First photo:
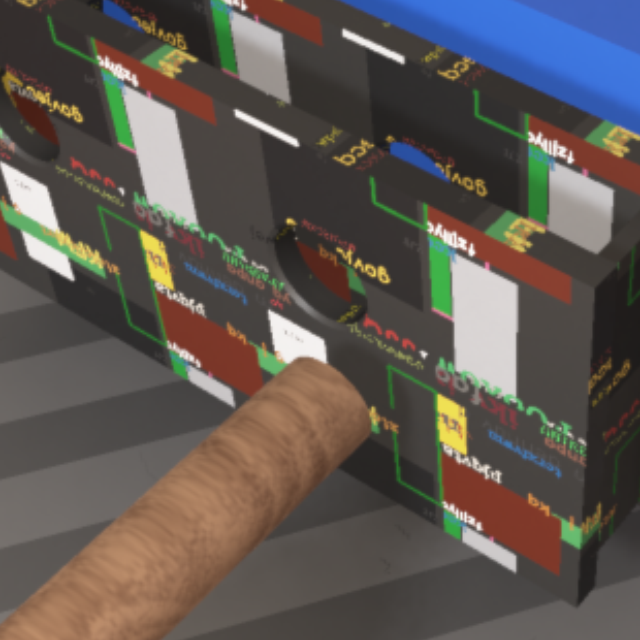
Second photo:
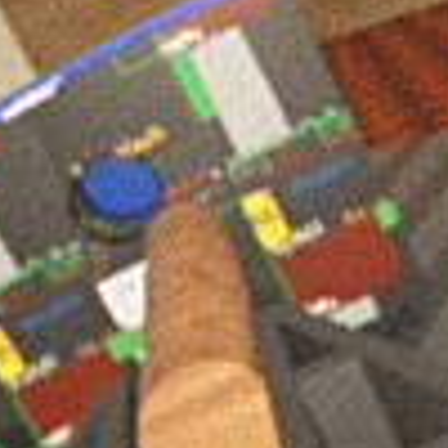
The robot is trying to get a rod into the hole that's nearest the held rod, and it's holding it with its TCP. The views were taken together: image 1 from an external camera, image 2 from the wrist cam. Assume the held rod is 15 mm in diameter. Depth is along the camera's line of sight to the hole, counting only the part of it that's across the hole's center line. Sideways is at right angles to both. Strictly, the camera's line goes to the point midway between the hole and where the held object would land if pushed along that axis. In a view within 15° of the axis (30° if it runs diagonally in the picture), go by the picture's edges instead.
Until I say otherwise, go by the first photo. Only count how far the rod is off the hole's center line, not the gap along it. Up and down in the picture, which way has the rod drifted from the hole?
Down

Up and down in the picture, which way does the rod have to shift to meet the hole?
Up
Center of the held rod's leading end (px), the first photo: (329, 399)
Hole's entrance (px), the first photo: (317, 278)
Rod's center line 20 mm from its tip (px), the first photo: (233, 490)
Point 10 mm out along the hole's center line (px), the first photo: (269, 319)
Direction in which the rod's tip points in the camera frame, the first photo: [0.55, -0.61, 0.57]
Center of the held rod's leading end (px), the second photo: (187, 242)
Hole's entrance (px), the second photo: (116, 200)
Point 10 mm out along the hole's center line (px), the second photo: (114, 211)
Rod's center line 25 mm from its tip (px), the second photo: (192, 278)
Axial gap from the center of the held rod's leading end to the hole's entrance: 9 mm
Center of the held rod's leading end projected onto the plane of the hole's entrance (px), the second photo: (186, 231)
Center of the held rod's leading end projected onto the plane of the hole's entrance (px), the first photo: (371, 359)
